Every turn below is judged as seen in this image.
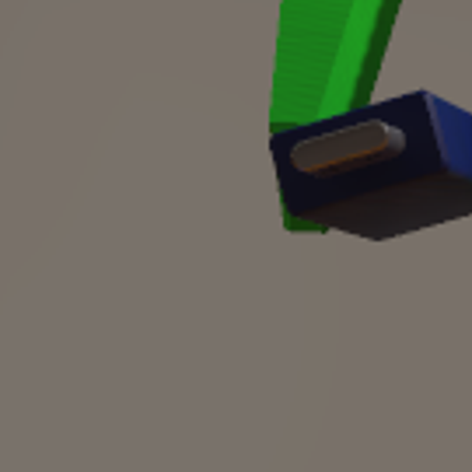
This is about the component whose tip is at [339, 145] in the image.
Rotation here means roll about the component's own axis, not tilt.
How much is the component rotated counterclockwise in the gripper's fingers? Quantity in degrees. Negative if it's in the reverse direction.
19
